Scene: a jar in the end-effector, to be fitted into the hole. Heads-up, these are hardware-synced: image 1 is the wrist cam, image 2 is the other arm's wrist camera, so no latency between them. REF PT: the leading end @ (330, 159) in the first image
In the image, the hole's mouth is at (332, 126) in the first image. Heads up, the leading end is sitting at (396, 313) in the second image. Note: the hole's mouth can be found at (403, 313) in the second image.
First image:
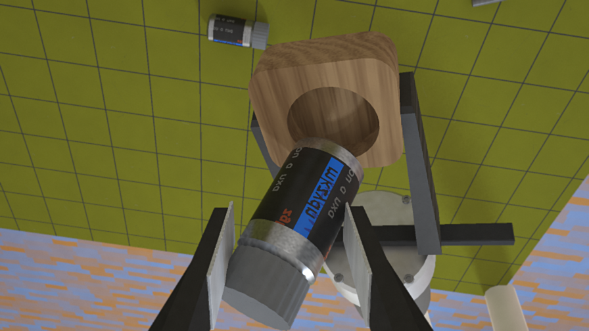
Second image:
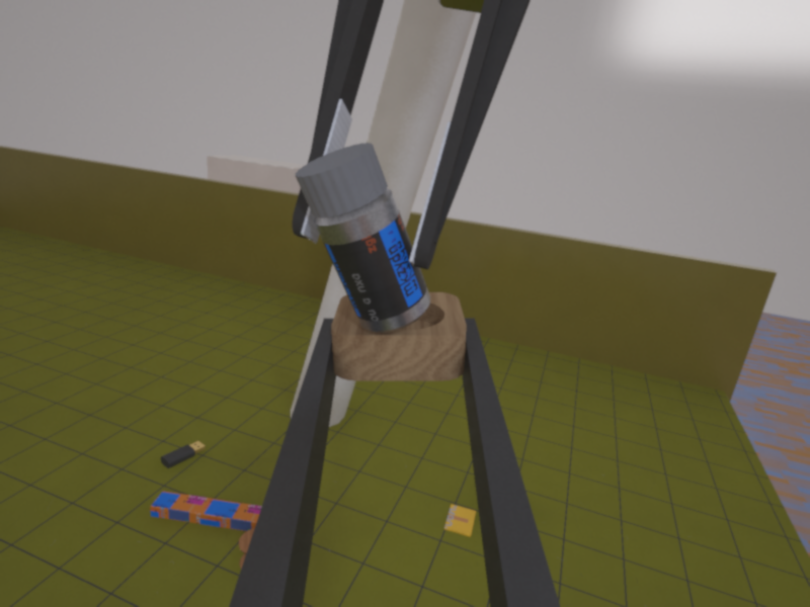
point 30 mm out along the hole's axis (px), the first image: (319, 196)
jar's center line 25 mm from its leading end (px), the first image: (296, 223)
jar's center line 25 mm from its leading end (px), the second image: (369, 246)
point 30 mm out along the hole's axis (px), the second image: (403, 227)
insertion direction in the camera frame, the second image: [0.00, 0.93, 0.36]
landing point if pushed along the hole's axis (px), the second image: (396, 325)
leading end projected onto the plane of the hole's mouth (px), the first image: (331, 150)
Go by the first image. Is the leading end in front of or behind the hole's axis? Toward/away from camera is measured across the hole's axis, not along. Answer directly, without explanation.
behind
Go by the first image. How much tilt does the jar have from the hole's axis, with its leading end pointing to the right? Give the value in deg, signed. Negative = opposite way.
15
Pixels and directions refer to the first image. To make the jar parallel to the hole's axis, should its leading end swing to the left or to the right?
left
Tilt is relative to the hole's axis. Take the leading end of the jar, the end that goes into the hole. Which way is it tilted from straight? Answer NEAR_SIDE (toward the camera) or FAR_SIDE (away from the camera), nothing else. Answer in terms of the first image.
NEAR_SIDE
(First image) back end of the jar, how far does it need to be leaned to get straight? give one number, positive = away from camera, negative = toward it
-14°
